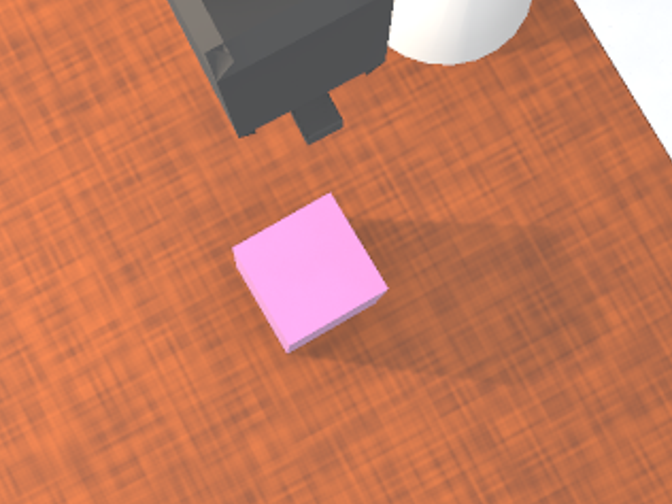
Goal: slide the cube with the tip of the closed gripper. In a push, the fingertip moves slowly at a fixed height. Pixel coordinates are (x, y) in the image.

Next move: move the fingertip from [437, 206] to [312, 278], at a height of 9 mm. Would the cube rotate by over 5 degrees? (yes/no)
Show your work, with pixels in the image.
In the image, it goes mostly left.
The center of mass is at [307, 277]. Projected to the push's height, it's at [306, 281].
The push's line passes through the center of mass.
Pushing left, through the center of mass, slides it with almost no turn.
Answer: no
